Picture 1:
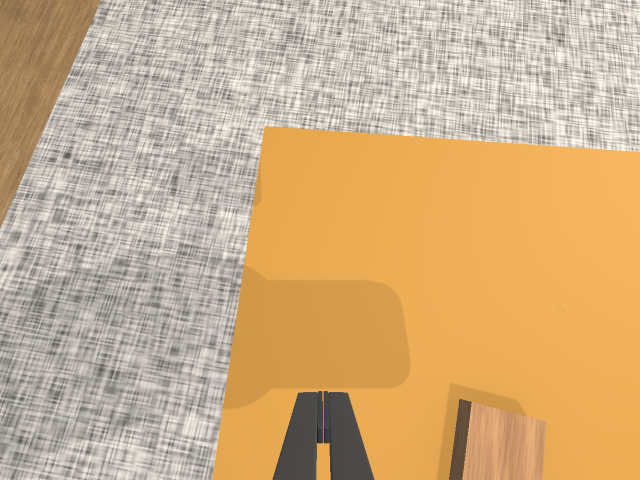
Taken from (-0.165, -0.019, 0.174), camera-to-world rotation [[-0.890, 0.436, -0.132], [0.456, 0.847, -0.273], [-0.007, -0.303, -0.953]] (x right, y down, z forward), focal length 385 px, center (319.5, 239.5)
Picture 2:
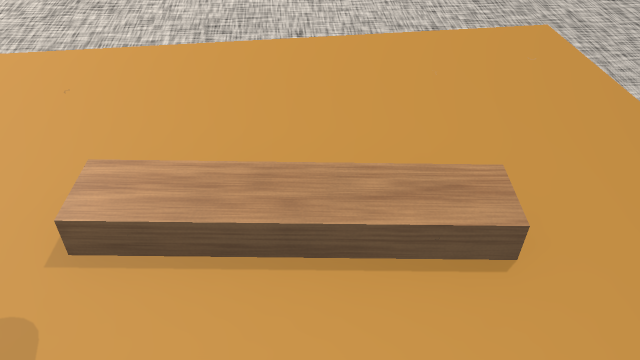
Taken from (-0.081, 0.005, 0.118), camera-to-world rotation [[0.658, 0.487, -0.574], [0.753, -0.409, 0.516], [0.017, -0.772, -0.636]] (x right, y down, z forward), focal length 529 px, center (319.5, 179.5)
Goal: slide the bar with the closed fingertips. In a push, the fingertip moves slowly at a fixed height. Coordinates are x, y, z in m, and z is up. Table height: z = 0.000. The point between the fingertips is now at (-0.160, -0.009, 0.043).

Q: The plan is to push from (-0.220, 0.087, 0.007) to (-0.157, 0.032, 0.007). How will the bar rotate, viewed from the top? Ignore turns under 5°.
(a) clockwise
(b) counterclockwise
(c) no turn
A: b
